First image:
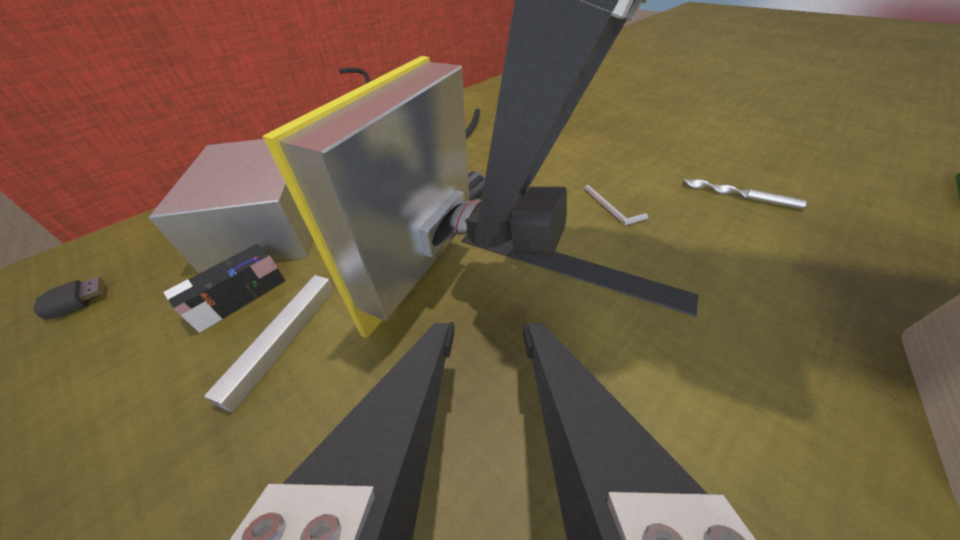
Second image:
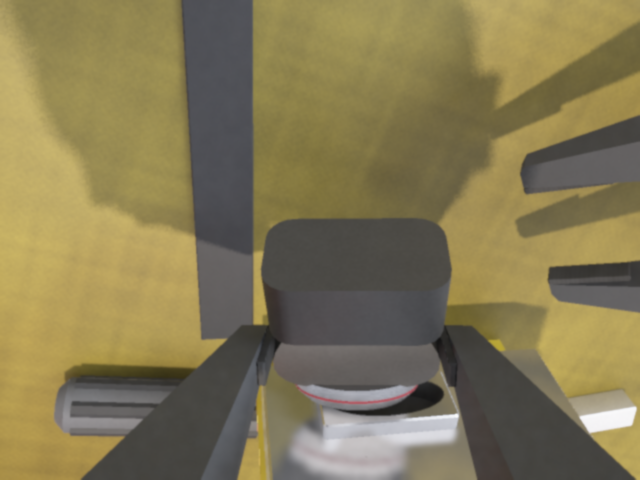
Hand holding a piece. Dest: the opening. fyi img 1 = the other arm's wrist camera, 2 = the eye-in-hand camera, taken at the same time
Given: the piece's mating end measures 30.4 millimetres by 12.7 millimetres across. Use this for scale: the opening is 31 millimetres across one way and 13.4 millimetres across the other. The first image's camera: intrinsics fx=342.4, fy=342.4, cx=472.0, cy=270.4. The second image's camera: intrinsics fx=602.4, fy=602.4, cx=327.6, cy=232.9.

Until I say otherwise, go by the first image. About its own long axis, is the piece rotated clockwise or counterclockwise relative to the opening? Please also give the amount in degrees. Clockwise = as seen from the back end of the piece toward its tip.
Clockwise, 10°

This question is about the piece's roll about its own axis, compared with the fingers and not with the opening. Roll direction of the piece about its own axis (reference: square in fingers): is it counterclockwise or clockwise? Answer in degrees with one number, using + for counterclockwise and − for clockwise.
0

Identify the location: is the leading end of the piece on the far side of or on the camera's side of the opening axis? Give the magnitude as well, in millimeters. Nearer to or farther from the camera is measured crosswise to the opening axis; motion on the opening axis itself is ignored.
Far side, 5.8 mm

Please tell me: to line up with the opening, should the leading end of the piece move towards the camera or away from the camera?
Towards

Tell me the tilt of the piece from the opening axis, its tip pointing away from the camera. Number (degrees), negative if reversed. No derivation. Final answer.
2

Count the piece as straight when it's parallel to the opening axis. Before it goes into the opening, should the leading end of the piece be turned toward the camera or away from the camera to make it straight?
toward

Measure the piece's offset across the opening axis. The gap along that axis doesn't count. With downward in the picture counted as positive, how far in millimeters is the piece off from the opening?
-5.3 mm

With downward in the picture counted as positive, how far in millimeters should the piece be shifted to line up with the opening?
+5.3 mm

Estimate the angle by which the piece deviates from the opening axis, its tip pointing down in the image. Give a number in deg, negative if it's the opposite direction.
12

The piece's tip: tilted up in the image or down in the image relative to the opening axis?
Down
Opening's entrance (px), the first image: x=448, y=224
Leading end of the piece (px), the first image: x=460, y=216
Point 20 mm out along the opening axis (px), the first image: x=485, y=235
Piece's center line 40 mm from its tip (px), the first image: x=540, y=219
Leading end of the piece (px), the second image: x=356, y=391
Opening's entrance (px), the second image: x=385, y=395
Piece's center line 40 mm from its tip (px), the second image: x=355, y=282
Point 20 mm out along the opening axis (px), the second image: x=394, y=335
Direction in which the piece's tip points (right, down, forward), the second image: [0.03, 0.74, 0.67]
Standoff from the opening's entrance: 2.3 mm
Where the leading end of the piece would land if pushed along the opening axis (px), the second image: x=355, y=397
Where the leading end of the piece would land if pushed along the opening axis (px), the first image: x=456, y=215

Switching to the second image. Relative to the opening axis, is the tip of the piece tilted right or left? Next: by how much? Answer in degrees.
Right, 3°

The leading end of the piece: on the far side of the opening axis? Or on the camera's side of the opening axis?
Camera's side

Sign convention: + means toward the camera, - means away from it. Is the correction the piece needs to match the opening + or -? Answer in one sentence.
The correction is -.
